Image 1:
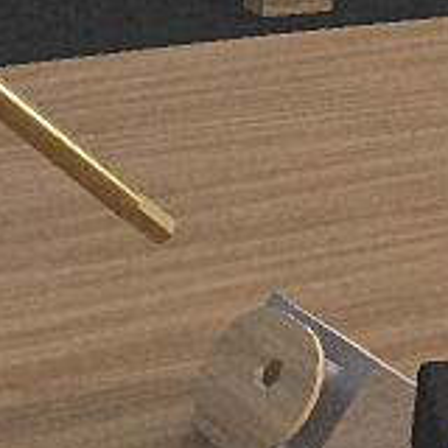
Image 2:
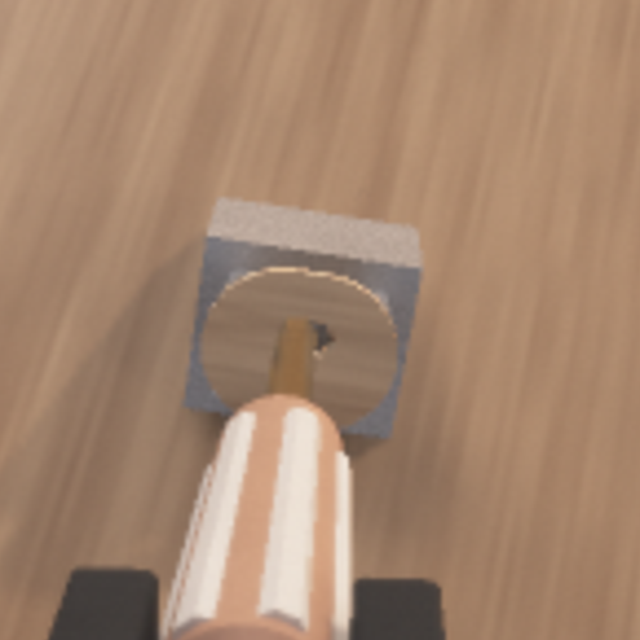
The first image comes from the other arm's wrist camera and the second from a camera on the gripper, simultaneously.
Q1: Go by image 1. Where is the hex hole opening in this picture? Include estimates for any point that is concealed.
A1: [267, 371]
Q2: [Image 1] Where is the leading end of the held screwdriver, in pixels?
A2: [165, 233]
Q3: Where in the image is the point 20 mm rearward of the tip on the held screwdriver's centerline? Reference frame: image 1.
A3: [91, 173]
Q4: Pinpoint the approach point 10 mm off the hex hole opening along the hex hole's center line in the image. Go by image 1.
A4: [233, 352]
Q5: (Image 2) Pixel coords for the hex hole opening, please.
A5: [313, 339]
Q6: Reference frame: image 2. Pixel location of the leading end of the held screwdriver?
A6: [297, 333]
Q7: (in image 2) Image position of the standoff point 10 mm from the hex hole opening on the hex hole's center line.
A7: [312, 358]
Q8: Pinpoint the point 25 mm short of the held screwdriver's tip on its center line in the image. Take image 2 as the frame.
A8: [292, 371]
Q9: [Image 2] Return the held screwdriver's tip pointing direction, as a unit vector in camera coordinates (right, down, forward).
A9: [0.05, -0.30, 0.95]
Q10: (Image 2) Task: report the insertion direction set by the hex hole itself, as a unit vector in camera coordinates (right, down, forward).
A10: [0.05, -0.40, 0.91]
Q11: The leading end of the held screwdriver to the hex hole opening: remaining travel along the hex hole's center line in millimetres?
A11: 35.7 mm
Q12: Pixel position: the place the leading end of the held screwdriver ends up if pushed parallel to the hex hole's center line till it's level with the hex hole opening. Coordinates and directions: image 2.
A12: [303, 268]
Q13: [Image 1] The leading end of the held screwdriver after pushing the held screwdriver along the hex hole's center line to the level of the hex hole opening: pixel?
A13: [292, 311]
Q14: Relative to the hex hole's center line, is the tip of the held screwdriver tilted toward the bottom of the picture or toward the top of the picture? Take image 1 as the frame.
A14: down
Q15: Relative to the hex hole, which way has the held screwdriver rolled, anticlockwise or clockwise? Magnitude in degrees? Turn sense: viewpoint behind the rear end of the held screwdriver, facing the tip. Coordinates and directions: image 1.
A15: Can't tell exactly from this view: probably between 7° clockwise and 23° anticlockwise. I'd look again from closer, or from another side.
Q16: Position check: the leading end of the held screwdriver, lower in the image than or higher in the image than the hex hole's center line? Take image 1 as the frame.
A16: higher
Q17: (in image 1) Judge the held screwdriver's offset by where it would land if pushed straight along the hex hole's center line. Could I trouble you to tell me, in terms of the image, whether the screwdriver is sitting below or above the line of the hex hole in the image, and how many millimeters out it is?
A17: Above, 12.6 mm
